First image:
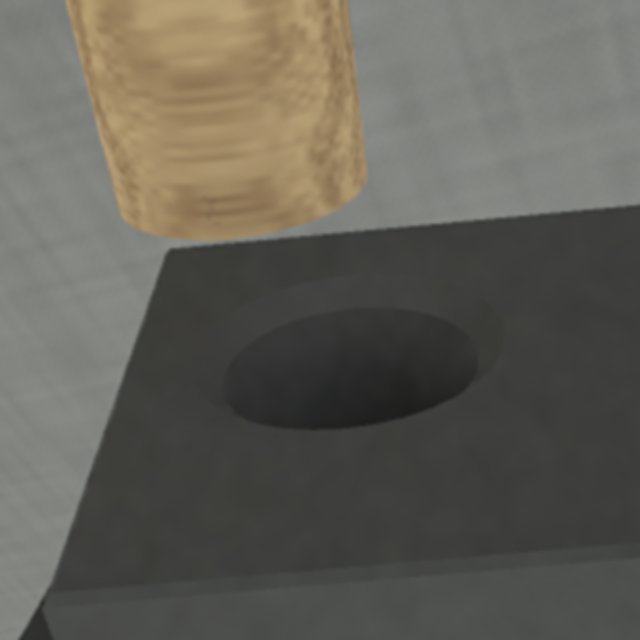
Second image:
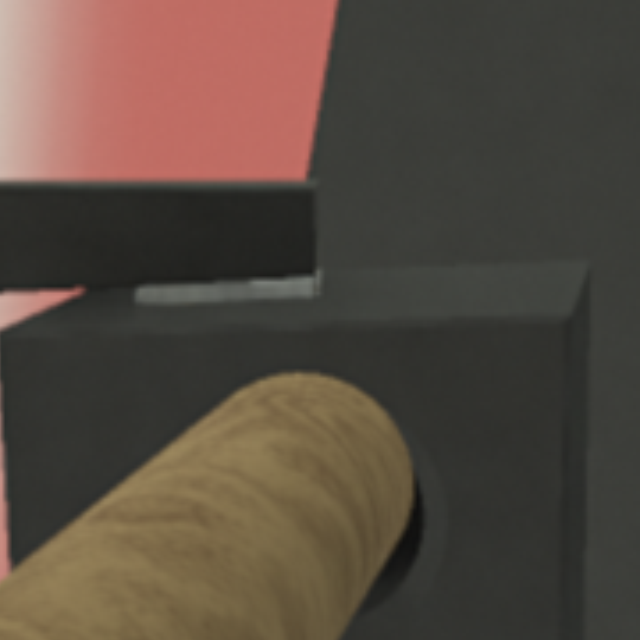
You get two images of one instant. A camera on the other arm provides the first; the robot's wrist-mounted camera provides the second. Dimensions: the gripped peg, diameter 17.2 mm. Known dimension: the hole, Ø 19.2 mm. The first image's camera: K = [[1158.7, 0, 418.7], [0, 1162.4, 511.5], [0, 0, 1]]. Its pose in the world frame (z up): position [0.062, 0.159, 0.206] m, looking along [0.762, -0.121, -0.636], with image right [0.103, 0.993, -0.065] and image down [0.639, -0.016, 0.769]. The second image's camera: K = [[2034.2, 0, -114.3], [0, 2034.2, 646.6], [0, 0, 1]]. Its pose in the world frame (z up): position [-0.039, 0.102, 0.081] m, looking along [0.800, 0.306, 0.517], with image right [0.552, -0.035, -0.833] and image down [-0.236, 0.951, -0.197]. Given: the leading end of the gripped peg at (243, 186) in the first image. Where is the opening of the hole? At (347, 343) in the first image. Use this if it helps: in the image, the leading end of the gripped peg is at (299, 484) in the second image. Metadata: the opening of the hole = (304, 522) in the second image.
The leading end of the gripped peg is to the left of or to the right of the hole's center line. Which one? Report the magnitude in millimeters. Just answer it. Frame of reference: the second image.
right, 1.2 mm

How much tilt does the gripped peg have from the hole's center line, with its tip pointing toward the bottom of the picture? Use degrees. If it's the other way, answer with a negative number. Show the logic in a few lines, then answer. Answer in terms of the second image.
Tip at (299, 484)
30 mm back along its center line: (215, 579)
If it were straight, that would be at (222, 578)
The difference has a component of 1.1 px toward the bottom of the picture
At about 15.0 px/mm, that's 1.1 / 15.0 = 0.1 mm
Its back end leans asin(0.1 / 30) = 0° that way
=> 0

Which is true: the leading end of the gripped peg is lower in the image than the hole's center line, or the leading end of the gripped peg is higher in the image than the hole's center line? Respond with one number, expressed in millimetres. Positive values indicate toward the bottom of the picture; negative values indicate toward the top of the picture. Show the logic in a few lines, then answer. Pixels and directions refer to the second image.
Tip at (299, 484), hole at (304, 522)
Gap along the axis ≈ 11.9 mm
Pushed straight in, it lands at (323, 455)
Its miss has a component of 68.8 px toward the top of the picture
Scale that way ≈ 11.76 px/mm
Offset = 68.8 / 11.76 = 5.9 mm
=> -5.9
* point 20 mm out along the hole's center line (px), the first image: (308, 63)
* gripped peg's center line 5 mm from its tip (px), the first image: (230, 113)
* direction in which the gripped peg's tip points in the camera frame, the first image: [0.08, 0.79, 0.61]
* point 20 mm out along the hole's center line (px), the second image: (261, 581)
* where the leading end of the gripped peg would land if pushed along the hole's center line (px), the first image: (271, 340)
